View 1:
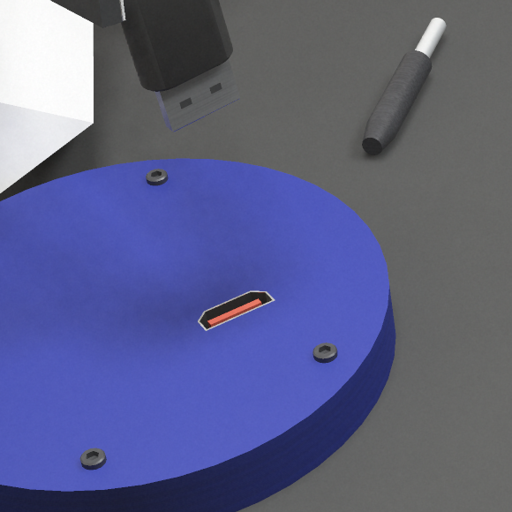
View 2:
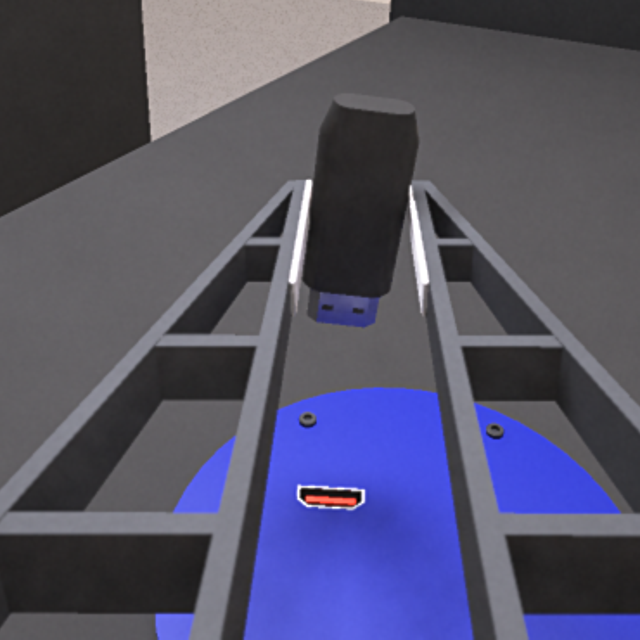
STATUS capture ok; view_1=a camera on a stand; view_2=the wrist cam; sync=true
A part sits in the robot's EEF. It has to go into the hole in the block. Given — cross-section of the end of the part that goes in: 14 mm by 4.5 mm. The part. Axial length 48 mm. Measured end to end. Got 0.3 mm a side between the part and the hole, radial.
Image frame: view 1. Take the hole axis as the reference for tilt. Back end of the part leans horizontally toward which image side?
Left
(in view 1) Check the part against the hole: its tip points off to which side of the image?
Right
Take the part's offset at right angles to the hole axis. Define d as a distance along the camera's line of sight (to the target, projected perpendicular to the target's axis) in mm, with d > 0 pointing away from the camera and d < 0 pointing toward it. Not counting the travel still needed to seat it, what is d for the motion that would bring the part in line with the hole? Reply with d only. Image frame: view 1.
3
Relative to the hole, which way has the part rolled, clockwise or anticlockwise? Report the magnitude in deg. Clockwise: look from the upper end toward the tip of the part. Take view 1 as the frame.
1° anticlockwise
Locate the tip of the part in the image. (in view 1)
(201, 111)
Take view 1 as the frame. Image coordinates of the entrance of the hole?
(233, 308)
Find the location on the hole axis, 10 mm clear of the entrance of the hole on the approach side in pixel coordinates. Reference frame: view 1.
(226, 267)
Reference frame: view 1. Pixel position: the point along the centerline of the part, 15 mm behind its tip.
(178, 39)
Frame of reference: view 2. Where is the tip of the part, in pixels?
(340, 318)
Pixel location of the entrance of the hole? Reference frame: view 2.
(330, 497)
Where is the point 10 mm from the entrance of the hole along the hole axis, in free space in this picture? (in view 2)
(332, 465)
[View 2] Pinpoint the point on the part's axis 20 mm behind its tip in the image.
(353, 237)
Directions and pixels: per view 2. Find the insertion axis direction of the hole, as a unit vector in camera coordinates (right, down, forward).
[-0.05, 0.91, 0.42]
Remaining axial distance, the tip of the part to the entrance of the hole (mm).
47 mm
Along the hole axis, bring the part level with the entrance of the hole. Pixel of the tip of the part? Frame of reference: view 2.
(331, 487)
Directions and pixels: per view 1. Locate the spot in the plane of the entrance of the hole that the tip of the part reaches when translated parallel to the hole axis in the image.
(240, 316)
